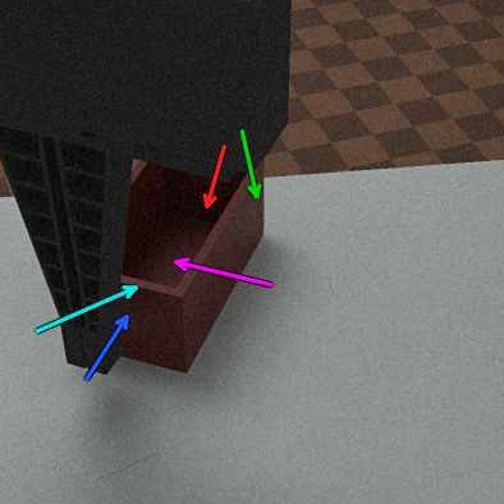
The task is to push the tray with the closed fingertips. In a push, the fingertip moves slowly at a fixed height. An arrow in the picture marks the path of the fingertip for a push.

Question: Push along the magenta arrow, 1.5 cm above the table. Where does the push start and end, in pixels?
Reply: From (271, 284) to (176, 262)

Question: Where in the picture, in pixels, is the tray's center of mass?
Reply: (171, 255)

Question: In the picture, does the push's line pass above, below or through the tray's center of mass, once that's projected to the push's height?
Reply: Through it

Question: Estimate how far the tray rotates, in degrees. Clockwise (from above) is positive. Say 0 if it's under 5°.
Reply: 0
